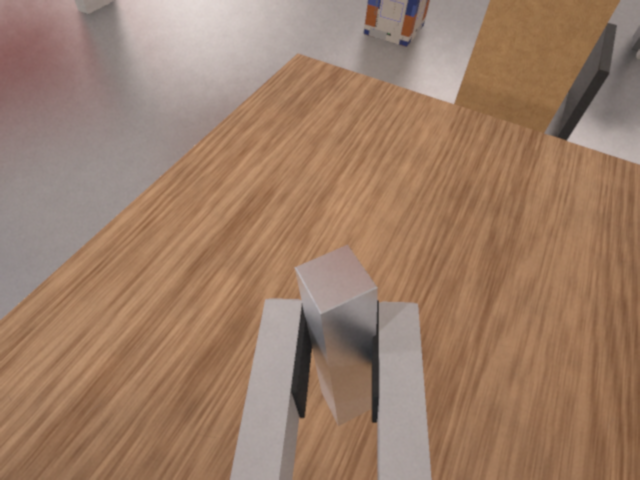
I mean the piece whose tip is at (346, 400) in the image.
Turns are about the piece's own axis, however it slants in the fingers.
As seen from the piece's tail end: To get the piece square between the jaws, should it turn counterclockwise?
no
